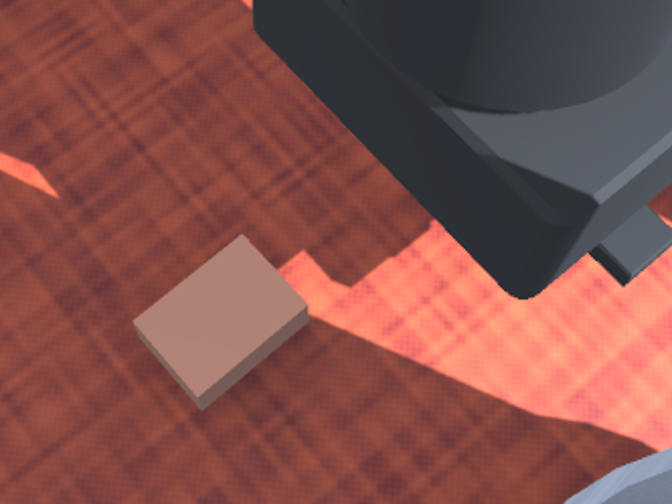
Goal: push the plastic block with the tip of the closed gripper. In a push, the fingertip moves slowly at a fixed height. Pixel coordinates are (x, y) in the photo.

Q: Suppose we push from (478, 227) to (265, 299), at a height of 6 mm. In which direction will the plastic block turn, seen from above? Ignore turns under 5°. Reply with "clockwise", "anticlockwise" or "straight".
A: straight
